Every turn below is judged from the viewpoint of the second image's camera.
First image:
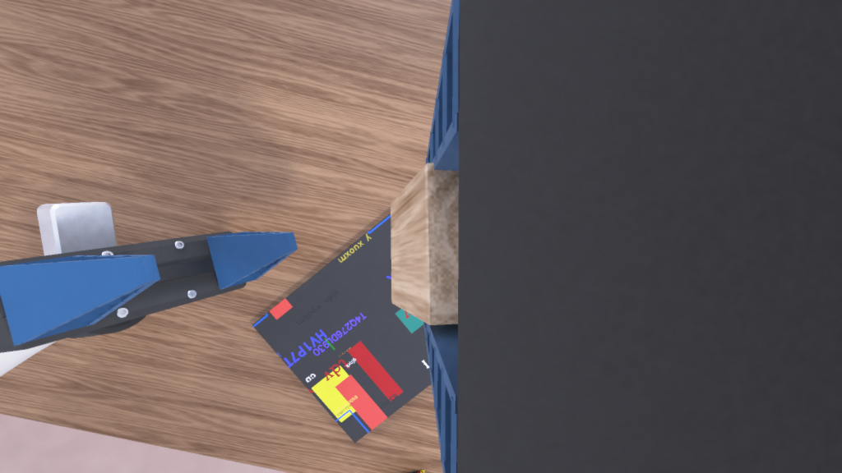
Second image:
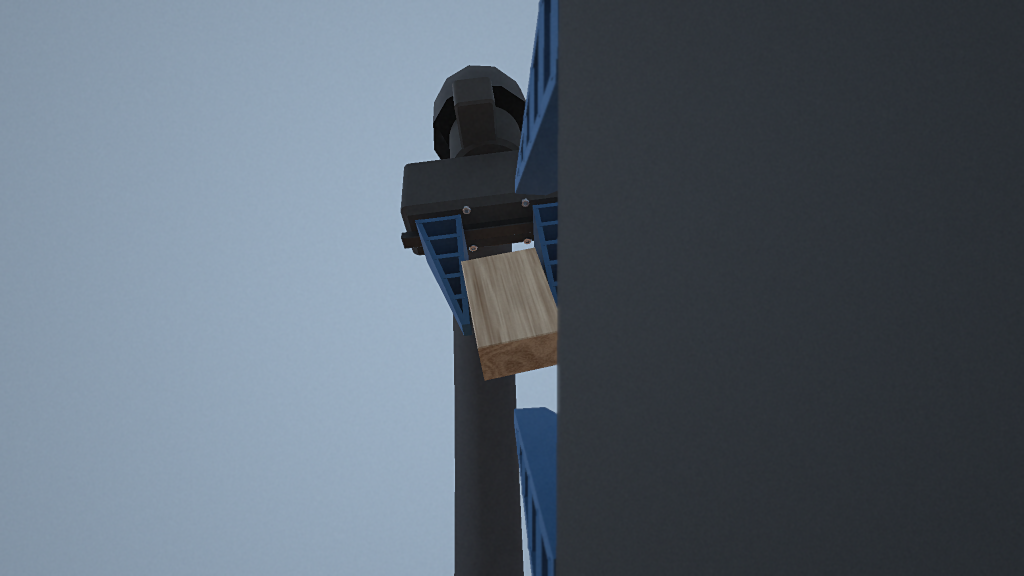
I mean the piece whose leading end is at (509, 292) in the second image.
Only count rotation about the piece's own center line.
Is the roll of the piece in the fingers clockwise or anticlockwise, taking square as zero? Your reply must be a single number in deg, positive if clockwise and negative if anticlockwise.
-5
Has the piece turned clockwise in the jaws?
No
